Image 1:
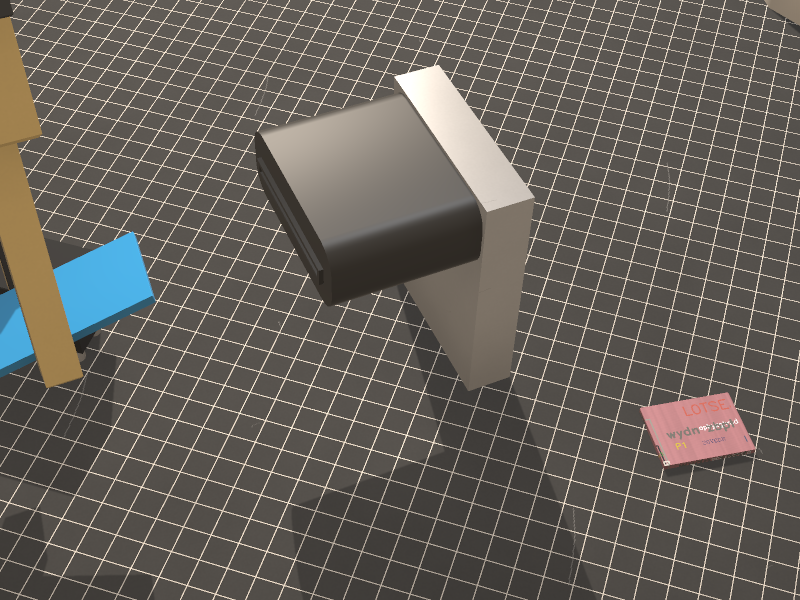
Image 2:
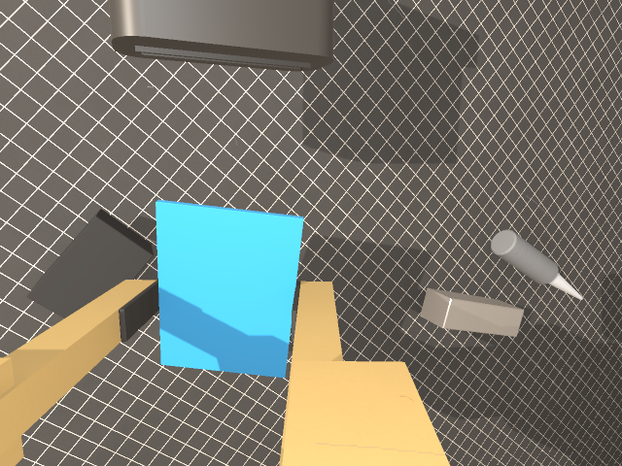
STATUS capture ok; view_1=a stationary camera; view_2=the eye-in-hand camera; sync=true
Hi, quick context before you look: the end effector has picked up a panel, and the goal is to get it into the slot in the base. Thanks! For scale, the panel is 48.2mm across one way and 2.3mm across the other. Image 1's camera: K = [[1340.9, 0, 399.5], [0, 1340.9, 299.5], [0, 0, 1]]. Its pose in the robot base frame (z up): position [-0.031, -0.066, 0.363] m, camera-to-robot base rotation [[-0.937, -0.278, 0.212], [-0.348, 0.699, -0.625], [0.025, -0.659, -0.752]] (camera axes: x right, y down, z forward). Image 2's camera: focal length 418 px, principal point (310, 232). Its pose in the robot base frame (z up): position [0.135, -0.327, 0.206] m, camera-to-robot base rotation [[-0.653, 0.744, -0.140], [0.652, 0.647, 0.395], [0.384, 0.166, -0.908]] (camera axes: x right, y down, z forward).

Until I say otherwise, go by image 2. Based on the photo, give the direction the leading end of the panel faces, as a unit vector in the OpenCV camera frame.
[0.12, -0.91, -0.40]

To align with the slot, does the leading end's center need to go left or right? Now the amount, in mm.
0 mm

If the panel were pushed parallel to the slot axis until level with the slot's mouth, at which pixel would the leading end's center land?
(226, 63)

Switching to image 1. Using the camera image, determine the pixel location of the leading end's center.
(143, 264)

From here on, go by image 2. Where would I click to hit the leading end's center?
(230, 209)

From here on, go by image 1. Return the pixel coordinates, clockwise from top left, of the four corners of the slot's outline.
(259, 166), (316, 270), (316, 277), (259, 172)

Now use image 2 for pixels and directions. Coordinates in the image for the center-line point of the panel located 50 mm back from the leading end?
(225, 333)

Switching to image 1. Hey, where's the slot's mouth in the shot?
(287, 219)

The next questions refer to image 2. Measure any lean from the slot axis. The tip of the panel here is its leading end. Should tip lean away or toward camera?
away

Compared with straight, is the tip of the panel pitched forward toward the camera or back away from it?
The tip is pitched forward toward the camera.

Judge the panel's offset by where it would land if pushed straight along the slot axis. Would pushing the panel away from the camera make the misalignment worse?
Yes

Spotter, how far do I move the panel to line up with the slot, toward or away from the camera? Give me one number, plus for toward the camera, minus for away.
+1 mm

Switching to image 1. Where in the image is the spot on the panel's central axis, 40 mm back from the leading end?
(20, 324)

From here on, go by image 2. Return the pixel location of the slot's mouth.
(227, 62)

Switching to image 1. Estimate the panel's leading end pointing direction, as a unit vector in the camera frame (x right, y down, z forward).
[0.89, -0.44, 0.08]

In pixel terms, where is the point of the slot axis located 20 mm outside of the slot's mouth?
(224, 238)

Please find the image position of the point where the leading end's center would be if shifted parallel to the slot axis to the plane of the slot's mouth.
(287, 222)

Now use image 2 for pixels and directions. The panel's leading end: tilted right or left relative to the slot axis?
right

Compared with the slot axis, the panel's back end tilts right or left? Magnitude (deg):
left, 4 degrees

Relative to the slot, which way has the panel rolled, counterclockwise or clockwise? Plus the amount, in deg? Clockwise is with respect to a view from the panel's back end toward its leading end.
counterclockwise, 23 degrees

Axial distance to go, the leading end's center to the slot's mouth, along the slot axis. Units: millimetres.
45 mm

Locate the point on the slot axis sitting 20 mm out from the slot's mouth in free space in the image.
(229, 129)
